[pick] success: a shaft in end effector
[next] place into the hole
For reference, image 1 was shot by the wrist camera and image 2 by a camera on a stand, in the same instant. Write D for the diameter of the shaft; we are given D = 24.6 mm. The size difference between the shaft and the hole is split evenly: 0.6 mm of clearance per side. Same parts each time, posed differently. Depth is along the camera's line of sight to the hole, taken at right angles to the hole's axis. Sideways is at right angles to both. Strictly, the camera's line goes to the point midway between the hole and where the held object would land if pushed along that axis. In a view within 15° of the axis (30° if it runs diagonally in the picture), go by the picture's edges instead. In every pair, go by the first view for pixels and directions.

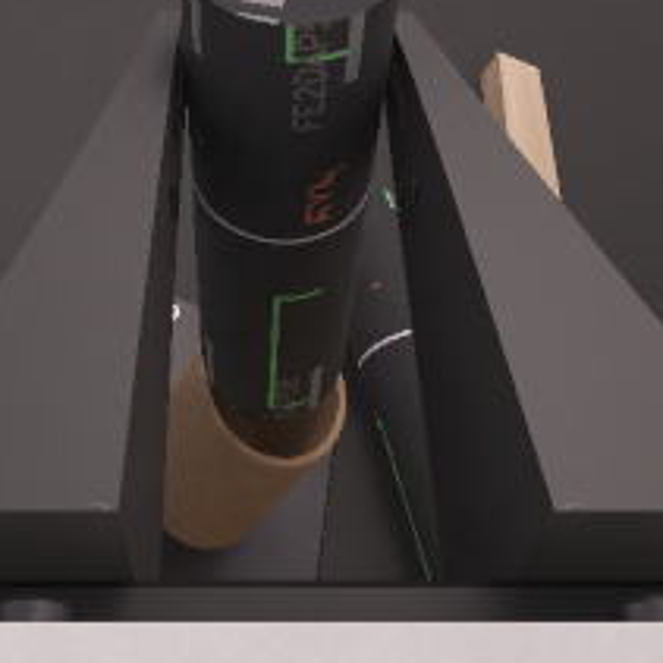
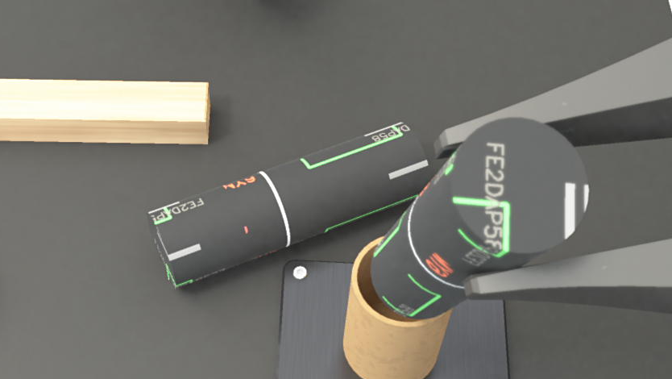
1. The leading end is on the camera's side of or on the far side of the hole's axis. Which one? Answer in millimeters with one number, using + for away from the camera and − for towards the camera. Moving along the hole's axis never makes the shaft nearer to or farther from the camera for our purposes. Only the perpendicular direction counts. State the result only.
-3.9
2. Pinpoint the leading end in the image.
(272, 342)
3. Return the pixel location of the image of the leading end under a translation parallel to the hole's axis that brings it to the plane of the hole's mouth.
(245, 378)

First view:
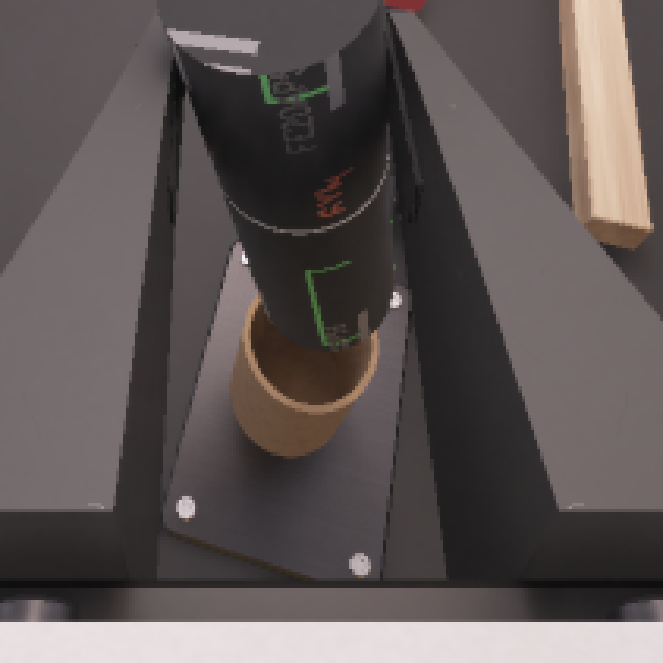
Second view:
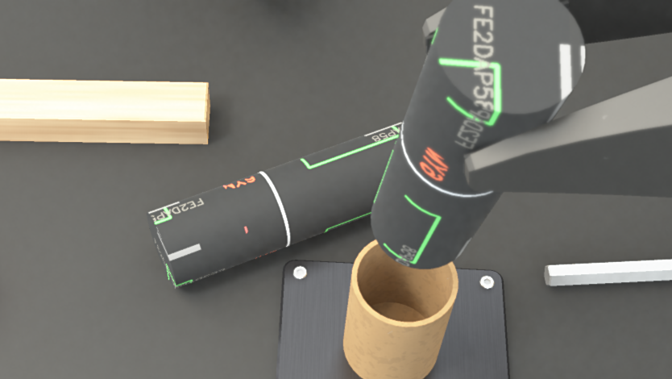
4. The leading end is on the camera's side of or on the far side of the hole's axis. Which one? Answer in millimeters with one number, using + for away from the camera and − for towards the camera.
-1.0
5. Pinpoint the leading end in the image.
(325, 278)
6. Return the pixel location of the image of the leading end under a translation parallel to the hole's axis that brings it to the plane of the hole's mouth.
(301, 336)

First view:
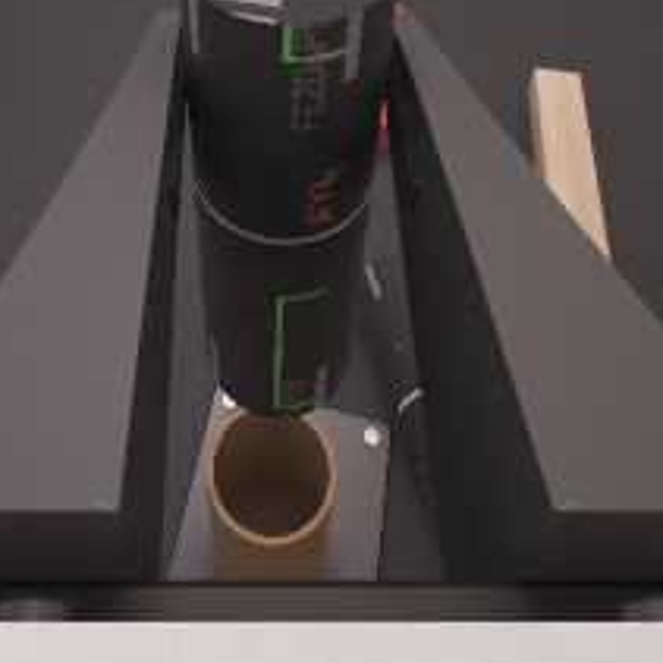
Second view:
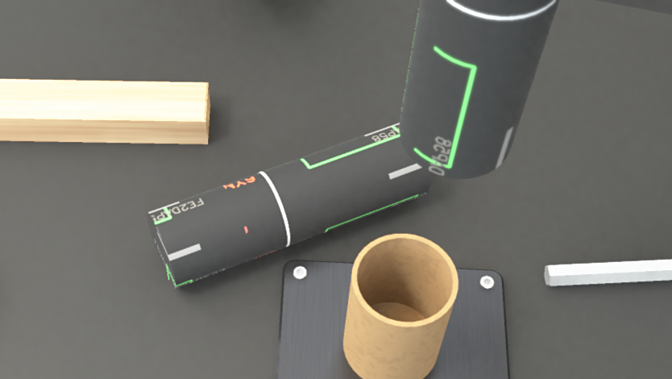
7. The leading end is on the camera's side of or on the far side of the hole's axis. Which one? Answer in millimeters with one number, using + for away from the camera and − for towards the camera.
-4.3
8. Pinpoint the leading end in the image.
(277, 342)
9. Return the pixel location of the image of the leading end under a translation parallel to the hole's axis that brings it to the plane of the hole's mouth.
(271, 490)
